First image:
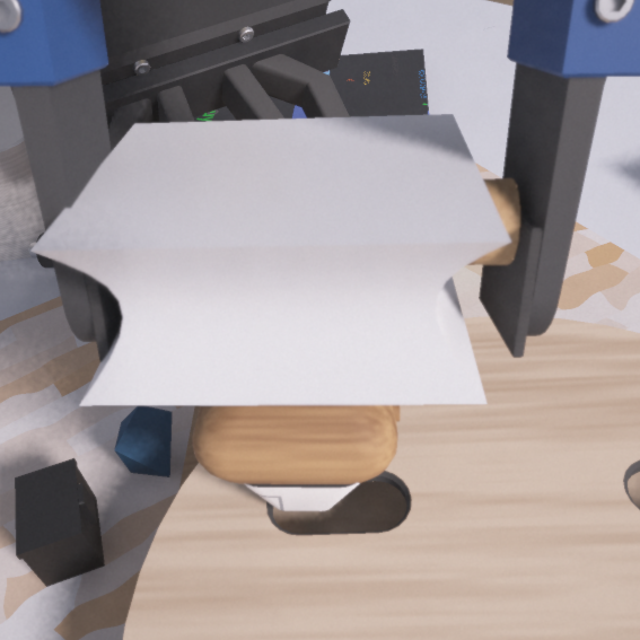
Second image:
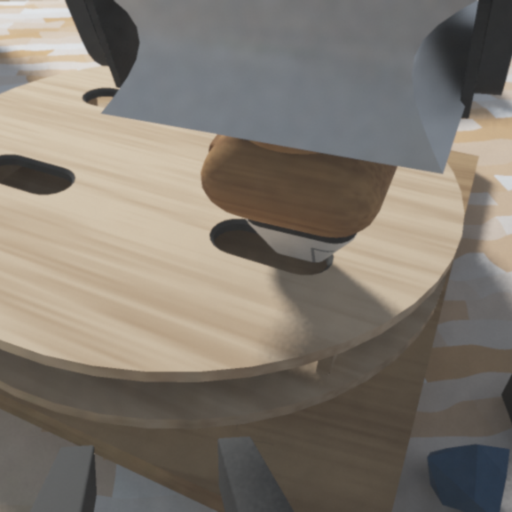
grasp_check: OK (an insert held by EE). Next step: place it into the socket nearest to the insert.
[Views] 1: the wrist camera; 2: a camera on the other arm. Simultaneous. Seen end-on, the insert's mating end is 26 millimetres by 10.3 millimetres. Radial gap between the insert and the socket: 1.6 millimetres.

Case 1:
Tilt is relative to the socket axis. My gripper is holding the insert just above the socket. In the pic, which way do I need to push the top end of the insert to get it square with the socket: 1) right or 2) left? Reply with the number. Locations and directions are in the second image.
1
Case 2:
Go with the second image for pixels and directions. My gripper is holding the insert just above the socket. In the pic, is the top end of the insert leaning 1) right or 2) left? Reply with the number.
2
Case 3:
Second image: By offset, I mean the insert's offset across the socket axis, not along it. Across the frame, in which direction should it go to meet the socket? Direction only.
left
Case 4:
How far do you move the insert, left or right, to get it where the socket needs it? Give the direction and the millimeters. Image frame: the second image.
7.2 mm left
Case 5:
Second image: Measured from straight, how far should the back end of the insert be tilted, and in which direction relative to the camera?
8.1°, away from the camera
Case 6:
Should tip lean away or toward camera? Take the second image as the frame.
toward
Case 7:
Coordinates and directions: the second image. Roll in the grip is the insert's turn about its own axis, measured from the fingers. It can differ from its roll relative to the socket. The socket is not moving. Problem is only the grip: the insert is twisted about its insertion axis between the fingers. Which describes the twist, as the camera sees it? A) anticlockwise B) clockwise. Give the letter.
B
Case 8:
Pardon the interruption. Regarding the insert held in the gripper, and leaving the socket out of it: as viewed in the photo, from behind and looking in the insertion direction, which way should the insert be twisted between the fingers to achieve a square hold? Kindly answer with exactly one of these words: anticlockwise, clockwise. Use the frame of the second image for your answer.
anticlockwise
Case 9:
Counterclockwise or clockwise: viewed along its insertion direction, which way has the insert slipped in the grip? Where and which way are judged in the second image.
It has slipped clockwise in the grip.
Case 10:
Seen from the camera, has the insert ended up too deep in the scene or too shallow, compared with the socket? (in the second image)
Too shallow
